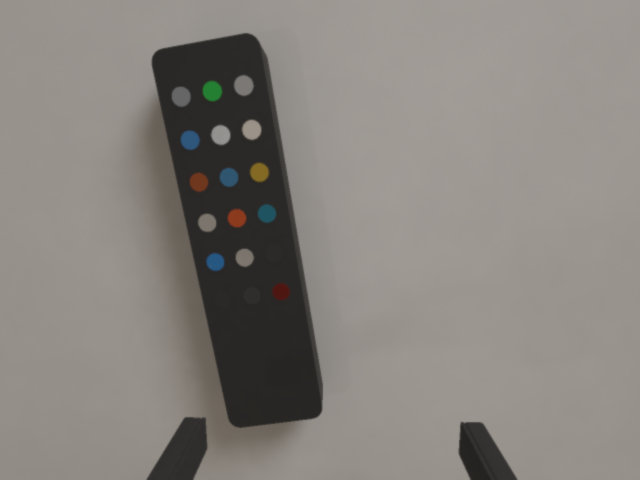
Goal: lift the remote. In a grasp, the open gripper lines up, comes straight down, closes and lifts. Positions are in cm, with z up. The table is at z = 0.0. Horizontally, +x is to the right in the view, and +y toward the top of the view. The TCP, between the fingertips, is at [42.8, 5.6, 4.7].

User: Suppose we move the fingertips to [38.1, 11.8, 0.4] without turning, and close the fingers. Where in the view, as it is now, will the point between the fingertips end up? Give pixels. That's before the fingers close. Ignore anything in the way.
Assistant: [222, 235]

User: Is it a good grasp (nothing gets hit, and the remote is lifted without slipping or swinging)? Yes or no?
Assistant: Yes
